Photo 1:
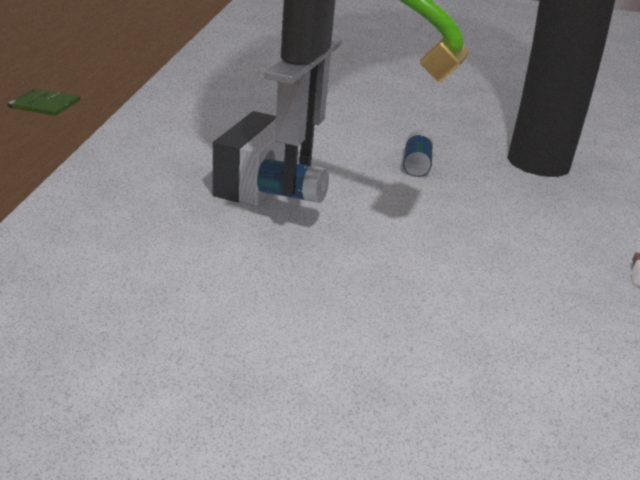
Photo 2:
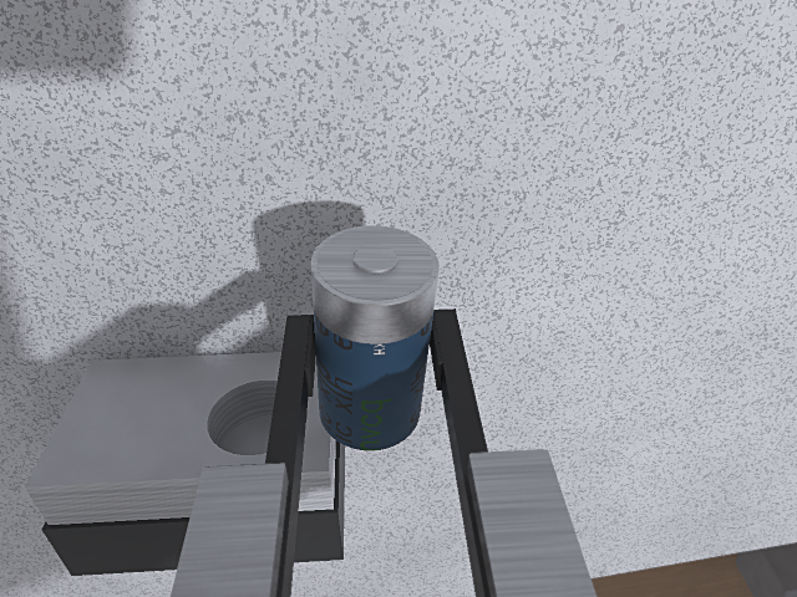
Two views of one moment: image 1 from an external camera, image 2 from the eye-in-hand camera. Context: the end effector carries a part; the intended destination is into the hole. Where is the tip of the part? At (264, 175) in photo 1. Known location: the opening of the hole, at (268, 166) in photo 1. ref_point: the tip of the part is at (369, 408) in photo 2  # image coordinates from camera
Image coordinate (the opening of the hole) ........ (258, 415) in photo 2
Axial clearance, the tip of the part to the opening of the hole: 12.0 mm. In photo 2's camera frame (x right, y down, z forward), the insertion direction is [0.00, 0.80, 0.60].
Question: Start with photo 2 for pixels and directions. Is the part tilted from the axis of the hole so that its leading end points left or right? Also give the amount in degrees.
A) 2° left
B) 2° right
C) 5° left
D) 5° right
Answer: A
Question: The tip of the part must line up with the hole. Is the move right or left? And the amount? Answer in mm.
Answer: Left, 37 mm
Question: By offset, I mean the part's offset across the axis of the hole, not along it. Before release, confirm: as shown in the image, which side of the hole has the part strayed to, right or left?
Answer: Right
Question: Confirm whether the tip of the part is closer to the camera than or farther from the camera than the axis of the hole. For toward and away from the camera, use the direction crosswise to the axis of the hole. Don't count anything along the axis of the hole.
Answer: Closer
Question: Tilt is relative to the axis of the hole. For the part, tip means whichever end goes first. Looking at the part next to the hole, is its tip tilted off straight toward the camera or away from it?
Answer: Its tip is tilted off away from the camera.
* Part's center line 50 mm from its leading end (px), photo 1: (311, 183)
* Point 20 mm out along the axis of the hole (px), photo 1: (286, 171)
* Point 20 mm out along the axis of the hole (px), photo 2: (249, 373)
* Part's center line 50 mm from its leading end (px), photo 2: (374, 293)
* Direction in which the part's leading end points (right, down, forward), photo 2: [-0.06, 0.75, 0.66]
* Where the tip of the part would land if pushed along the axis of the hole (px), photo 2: (371, 432)
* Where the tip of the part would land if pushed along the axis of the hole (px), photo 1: (253, 172)
